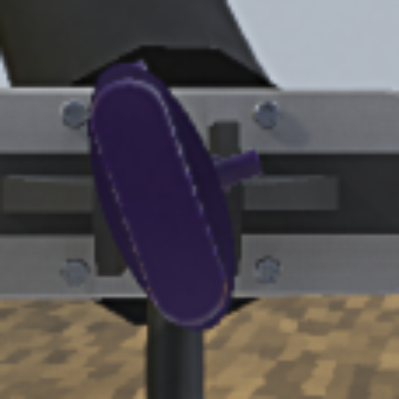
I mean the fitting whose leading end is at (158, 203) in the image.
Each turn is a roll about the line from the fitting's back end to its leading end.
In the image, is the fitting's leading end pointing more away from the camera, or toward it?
toward
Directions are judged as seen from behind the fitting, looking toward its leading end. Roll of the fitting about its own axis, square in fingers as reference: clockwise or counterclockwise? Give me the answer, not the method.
clockwise
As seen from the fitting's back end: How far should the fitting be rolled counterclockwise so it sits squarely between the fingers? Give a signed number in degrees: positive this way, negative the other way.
19
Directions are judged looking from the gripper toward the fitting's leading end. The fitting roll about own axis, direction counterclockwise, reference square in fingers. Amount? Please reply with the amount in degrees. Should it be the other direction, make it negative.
-19
